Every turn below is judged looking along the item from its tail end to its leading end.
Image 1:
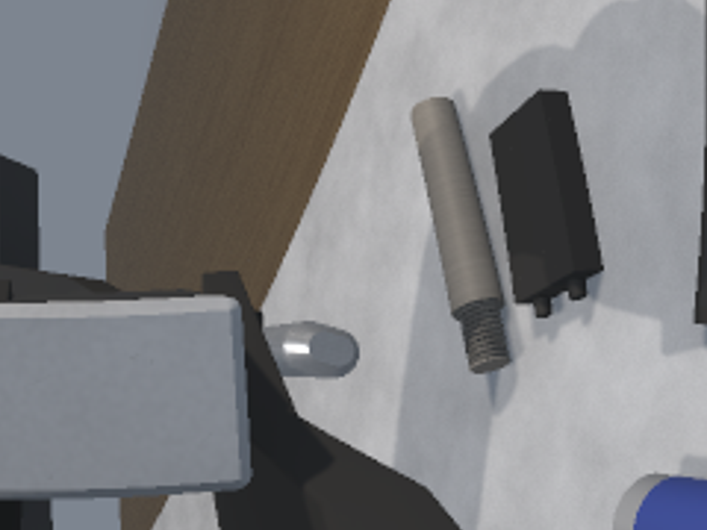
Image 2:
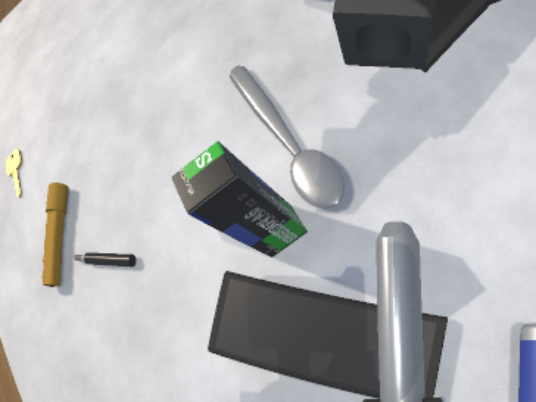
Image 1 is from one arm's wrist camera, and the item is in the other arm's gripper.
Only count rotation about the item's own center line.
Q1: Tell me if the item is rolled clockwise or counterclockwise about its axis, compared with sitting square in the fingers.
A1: counterclockwise
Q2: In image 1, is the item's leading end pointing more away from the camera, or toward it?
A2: toward
